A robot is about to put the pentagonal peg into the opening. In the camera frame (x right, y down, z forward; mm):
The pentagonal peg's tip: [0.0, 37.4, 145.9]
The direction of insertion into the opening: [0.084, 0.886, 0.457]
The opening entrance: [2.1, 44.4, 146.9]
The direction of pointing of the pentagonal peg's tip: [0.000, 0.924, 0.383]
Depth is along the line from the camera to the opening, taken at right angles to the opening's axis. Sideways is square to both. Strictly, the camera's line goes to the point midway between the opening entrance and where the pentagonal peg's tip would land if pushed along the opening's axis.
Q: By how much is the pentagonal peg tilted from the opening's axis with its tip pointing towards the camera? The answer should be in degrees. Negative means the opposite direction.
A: 4
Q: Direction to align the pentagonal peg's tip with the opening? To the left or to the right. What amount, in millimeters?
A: 1 mm right
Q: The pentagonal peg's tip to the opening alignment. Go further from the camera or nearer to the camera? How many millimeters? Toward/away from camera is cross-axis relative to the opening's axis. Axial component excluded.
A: 2 mm nearer
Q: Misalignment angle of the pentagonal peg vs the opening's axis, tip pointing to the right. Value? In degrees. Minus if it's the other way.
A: -5
